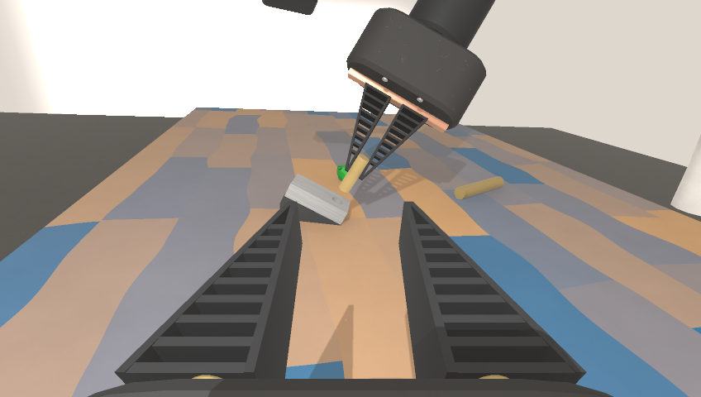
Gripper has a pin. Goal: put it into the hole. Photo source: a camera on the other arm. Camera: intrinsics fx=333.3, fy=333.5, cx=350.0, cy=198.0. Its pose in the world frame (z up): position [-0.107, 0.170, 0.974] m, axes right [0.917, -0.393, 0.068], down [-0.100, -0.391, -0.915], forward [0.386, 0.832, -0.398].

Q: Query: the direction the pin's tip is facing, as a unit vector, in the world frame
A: [-0.36, 0.26, -0.89]
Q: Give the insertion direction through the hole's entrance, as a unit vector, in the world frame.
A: [-0.35, 0.19, -0.92]
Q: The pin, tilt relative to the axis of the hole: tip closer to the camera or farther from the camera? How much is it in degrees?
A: 3° farther
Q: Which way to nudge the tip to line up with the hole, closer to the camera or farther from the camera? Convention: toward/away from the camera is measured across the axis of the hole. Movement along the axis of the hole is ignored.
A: farther
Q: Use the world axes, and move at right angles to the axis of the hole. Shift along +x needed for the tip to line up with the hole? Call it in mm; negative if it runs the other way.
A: 4
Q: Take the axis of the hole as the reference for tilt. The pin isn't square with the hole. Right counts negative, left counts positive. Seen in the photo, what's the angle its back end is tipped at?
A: -3°
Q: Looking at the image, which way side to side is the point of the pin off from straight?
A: Left
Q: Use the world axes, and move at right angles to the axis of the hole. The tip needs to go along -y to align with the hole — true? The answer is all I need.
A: no
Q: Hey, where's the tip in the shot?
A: (343, 189)
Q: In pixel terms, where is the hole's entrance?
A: (337, 200)
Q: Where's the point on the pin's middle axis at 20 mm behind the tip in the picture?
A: (354, 172)
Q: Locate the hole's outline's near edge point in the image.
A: (336, 202)
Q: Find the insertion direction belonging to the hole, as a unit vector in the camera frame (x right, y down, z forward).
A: [-0.46, 0.80, 0.39]
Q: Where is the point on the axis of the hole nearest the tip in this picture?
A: (345, 186)
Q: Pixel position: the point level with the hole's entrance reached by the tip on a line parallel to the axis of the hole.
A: (335, 203)
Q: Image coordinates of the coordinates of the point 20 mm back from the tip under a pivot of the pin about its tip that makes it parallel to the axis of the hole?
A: (353, 171)
